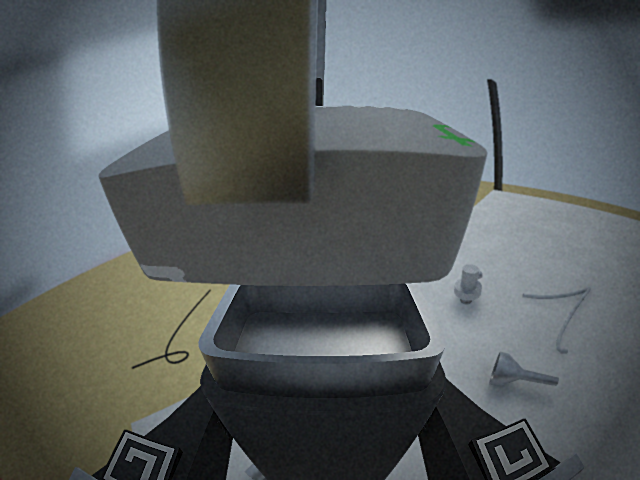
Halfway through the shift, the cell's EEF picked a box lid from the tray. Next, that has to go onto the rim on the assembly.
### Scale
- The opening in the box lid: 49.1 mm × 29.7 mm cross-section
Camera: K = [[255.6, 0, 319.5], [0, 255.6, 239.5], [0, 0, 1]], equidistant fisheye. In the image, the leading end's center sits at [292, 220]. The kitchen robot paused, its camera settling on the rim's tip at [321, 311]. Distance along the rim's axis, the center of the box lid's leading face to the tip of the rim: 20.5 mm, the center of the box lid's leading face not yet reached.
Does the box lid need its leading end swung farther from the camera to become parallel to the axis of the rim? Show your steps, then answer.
If it were straight, the box lid would be seen about 72° from end-on
It's seen about 58° from end-on
Its rear end leans 72 - 58 = 14° closer to the camera, so its leading end points farther from the camera
Final answer: no

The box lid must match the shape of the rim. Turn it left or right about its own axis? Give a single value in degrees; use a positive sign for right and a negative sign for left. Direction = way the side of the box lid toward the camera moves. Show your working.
Across its leading end, its midline runs from [171, 224] to [430, 219]
Matched to the rim, that would run from [171, 224] to [430, 219]
So it's rolled about 0°
Final answer: 0

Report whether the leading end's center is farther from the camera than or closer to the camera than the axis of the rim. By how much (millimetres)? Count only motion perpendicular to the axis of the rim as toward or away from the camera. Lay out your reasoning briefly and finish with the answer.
Leading end at [292, 220], rim at [321, 311]
Gap along the axis ≈ 20.5 mm
Pushed straight on, it lands at [299, 310]
Its miss has a component of 1.8 px farther from the camera
Scale that way ≈ 2.87 px/mm
Offset = 1.8 / 2.87 = 0.6 mm
Final answer: 0.6 mm farther

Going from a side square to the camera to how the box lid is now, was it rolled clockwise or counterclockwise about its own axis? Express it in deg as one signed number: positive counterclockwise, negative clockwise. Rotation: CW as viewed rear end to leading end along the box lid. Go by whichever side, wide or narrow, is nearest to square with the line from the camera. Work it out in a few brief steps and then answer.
Across its leading end, its midline runs from [171, 224] to [430, 219]
Square to the camera, that would run from [163, 237] to [421, 207]
So it's rolled about 10° clockwise
Final answer: -10

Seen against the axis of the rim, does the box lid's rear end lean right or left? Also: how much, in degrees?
1° left
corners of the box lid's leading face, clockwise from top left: [201, 189], [408, 183], [463, 281], [132, 279]
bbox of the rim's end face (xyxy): [191, 273, 452, 353]
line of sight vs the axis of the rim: 51°
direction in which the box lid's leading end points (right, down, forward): [0.03, 0.80, 0.61]
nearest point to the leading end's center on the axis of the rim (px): [318, 220]
